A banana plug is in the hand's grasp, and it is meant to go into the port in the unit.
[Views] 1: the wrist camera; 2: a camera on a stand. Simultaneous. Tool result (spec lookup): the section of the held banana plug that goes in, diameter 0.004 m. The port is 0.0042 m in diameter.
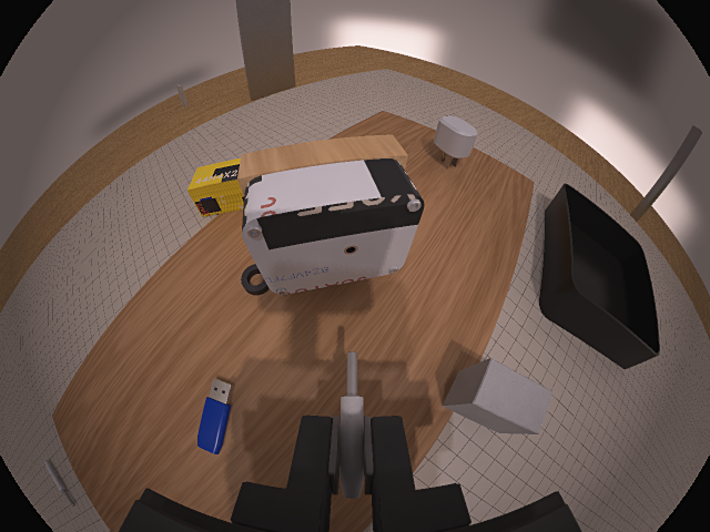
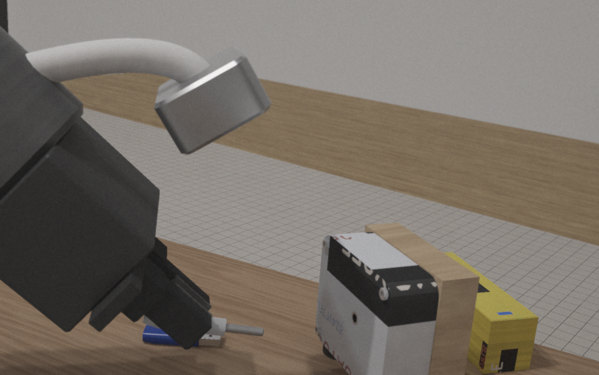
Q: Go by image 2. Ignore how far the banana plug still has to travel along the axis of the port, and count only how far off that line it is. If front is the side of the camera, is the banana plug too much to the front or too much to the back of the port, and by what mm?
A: Too much to the back, 11.3 mm.
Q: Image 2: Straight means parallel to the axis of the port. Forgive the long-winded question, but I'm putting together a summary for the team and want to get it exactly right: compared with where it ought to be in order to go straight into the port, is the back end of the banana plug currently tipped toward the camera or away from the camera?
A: Away
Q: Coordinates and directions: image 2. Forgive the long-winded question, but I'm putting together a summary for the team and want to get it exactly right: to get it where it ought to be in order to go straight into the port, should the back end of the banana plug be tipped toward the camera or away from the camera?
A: Toward
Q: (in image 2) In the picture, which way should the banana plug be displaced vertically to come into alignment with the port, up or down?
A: Up
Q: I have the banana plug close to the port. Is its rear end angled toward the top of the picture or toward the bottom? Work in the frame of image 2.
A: Top
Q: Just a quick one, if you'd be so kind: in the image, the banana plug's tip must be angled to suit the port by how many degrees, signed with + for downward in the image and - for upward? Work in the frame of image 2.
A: -13.8°
